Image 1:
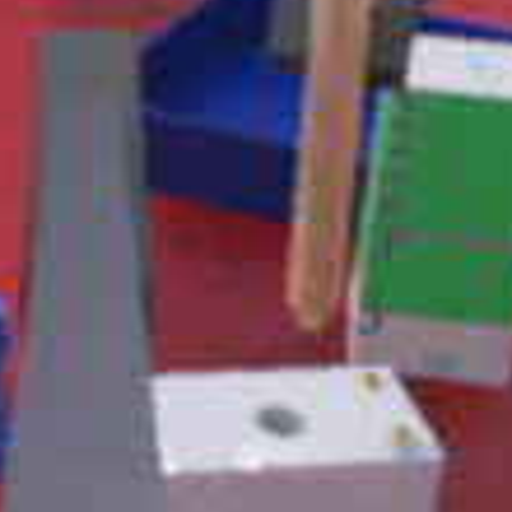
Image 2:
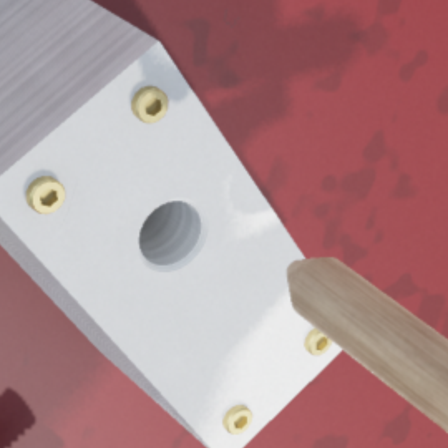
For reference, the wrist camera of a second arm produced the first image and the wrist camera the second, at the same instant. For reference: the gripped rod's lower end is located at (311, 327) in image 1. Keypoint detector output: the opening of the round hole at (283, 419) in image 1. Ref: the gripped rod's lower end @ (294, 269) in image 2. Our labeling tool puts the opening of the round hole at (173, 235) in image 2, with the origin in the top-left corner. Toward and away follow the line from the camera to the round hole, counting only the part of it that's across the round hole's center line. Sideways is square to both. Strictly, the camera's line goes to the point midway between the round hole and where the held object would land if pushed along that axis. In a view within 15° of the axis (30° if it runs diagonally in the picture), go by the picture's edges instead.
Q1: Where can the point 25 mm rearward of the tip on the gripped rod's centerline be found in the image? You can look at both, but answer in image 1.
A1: (325, 180)
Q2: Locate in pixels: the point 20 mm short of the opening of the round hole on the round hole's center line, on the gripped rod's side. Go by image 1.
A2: (298, 312)
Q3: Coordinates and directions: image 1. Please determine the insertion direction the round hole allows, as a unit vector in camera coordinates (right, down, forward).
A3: [-0.06, 0.87, 0.48]
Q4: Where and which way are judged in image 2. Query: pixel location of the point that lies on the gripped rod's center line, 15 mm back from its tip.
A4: (370, 326)
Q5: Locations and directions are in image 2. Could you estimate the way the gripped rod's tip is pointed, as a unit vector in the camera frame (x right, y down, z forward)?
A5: [-0.68, -0.47, 0.57]
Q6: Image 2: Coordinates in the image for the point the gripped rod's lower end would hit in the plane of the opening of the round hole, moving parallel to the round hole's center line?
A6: (203, 204)
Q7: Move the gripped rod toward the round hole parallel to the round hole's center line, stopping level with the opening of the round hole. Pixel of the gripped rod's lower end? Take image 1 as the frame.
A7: (294, 438)
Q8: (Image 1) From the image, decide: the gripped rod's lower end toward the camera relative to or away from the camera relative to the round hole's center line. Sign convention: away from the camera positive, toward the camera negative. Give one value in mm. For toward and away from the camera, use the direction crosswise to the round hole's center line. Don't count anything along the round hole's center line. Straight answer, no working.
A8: -5
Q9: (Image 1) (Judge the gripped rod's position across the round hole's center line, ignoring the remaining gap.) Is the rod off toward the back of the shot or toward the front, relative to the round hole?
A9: Toward the front
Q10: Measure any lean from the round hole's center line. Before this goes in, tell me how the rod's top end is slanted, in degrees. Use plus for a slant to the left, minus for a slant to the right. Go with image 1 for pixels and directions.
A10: +2°
